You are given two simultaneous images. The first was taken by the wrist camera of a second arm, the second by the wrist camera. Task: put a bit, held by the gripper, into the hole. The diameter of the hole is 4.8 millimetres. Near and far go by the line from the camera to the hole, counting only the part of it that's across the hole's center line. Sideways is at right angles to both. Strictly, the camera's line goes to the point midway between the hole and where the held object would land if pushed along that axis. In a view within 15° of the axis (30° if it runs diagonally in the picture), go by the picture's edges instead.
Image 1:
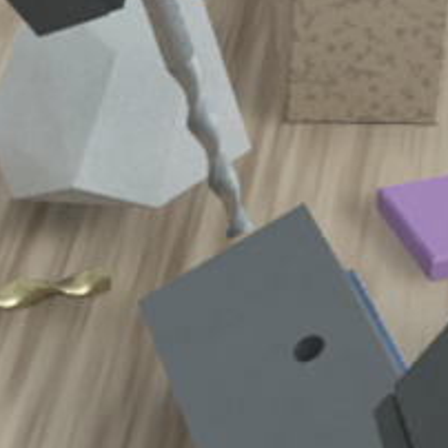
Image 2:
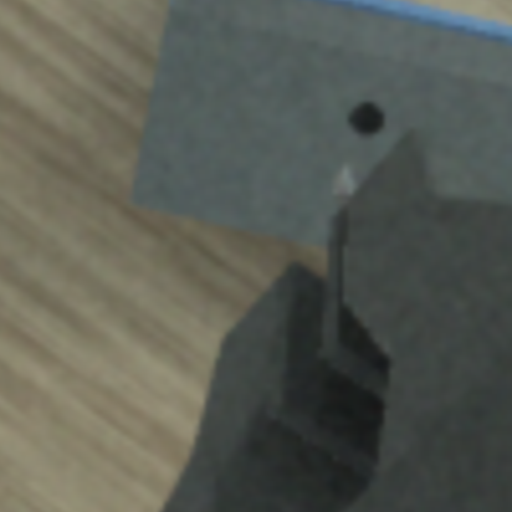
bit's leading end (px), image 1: (239, 230)
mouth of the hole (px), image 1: (308, 348)
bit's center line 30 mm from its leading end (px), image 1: (178, 55)
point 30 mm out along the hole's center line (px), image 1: (212, 200)
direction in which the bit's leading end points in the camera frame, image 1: [0.27, 0.60, 0.75]
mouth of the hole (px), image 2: (366, 119)
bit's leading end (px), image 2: (346, 180)
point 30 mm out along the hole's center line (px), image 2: (364, 220)
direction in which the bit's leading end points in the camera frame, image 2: [-0.12, -0.19, 0.97]
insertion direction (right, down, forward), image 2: [0.01, -0.34, 0.94]
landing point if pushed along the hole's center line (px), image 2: (349, 110)
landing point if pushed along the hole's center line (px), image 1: (307, 335)
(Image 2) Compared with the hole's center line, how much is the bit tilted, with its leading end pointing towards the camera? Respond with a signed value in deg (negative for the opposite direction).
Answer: -9
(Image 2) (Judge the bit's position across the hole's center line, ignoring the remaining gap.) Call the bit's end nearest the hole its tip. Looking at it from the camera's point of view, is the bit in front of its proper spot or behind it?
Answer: front
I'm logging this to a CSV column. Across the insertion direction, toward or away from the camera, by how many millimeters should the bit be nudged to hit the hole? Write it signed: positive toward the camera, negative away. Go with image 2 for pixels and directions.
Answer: -1.1
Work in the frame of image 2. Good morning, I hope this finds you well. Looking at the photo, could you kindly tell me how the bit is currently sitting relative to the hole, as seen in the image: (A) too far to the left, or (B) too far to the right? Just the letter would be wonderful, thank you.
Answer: A
